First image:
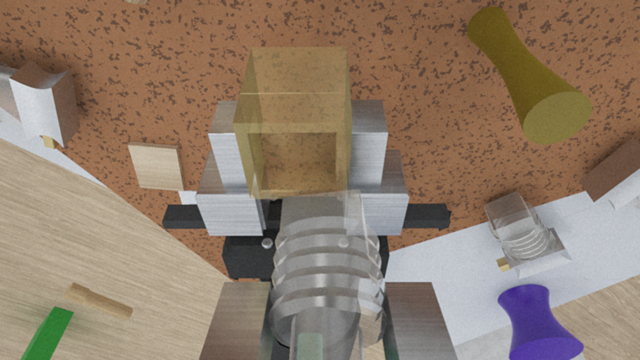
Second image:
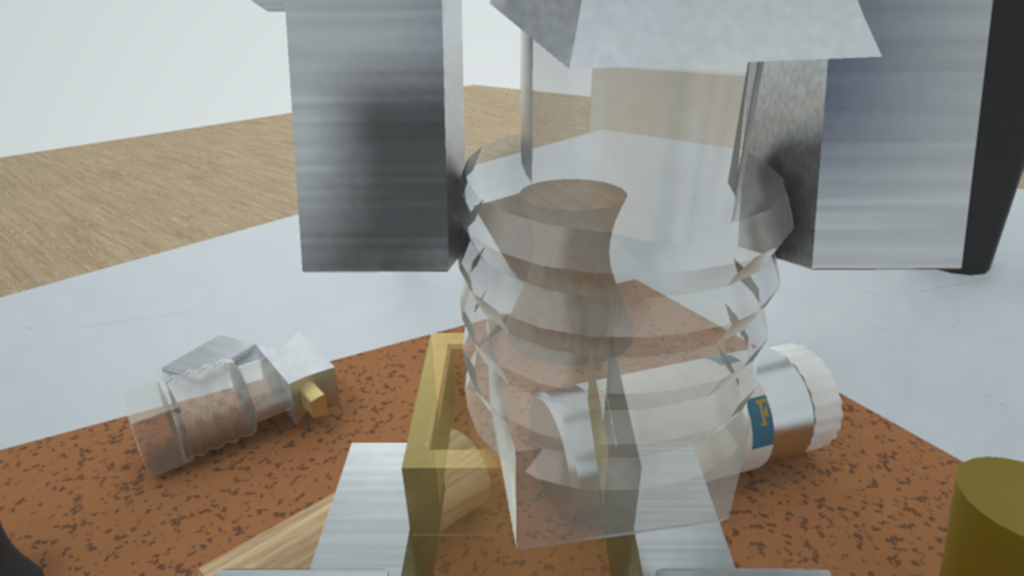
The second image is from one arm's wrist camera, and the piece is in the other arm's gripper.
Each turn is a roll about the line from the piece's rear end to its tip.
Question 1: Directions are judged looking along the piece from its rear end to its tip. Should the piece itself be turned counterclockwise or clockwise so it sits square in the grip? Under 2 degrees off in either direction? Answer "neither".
clockwise
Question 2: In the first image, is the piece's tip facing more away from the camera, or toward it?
away
